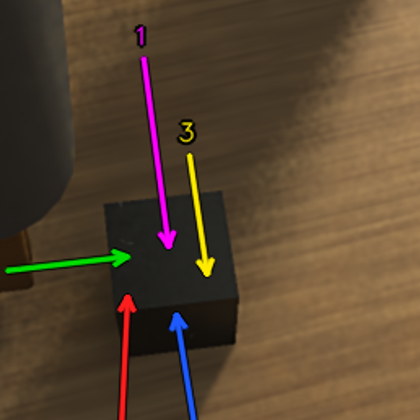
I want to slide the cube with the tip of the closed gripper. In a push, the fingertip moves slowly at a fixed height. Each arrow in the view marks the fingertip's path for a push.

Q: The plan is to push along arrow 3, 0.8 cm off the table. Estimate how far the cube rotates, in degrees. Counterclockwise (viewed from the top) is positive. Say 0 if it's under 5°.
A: -28

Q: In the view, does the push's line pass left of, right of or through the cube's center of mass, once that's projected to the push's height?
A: Right of it

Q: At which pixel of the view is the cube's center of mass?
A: [171, 276]

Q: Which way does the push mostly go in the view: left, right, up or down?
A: down

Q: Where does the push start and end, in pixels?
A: From [189, 155] to [207, 273]
